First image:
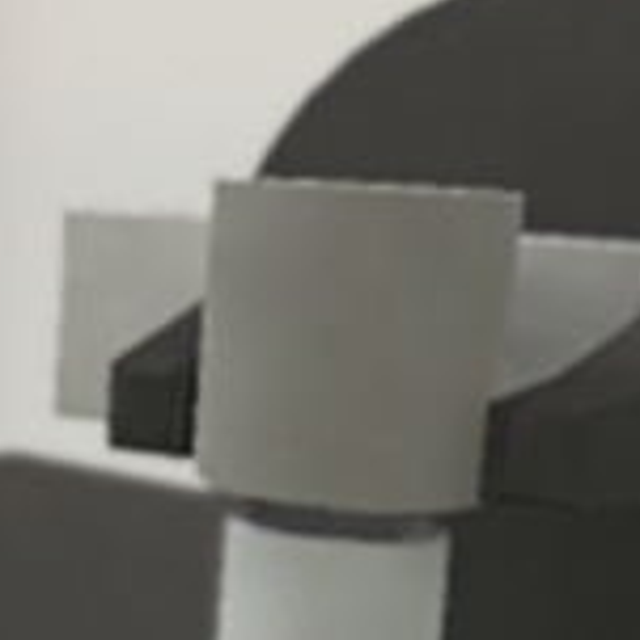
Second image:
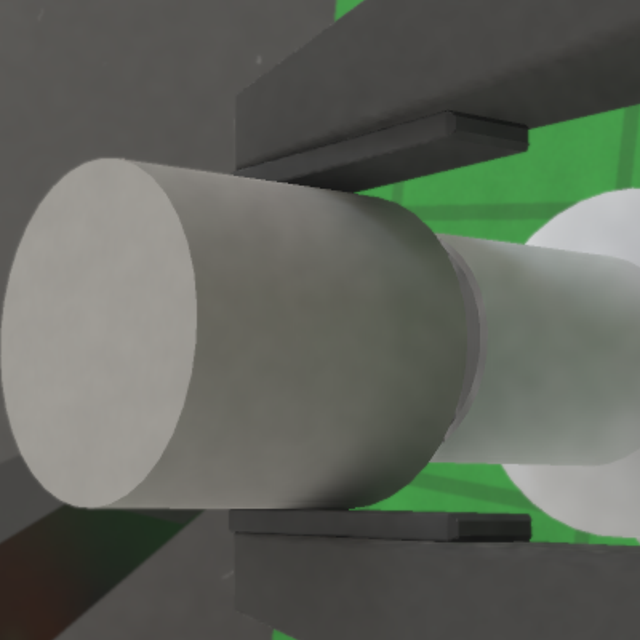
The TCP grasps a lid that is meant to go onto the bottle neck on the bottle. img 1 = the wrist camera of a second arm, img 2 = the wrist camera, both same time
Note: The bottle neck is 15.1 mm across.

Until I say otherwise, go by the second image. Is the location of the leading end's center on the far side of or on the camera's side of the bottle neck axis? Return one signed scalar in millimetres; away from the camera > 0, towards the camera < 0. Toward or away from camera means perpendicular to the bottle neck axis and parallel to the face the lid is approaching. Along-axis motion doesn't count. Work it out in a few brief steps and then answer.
The second image: leading end at (348, 353), bottle neck at (392, 345)
The first image: leading end at (342, 485), bottle neck at (337, 520)
Let g be the gap along the axis, d the offset away from the second image's camera, and s the offset downward in the second image
s ≈ 0.7 mm
In the second image it looks 2.7 mm out along the axis: 0.71 g + 0.71 d = 2.7
In the first image it looks 2.4 mm out along the axis: 0.98 g - 0.17 d - 0.08 s = 2.4
Solving: g = 2.7 mm, d = 1.1 mm
Answer: 1.1

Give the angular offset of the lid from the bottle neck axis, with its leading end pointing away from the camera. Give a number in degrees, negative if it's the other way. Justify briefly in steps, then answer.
If it were straight, the lid would be seen about 46° from end-on
It's seen about 46° from end-on
Its back end leans 46 - 46 = 0°
Answer: 0

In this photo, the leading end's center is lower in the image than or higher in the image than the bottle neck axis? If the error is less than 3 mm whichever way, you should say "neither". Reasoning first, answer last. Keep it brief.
Leading end at (348, 353), bottle neck at (392, 345)
Gap along the axis ≈ 2.7 mm
Pushed straight on, it lands at (378, 355)
Its miss has a component of 10.7 px down in the image
Scale that way ≈ 15.35 px/mm
Offset = 10.7 / 15.35 = 0.7 mm
Answer: neither
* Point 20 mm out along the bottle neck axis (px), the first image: (360, 229)
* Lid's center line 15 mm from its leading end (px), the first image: (360, 264)
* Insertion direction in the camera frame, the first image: [-0.05, 0.98, 0.17]
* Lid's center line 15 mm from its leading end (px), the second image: (160, 339)
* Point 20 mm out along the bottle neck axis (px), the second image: (141, 325)
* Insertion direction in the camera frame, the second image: [0.87, 0.03, 0.49]
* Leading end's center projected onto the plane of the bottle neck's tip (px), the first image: (339, 524)
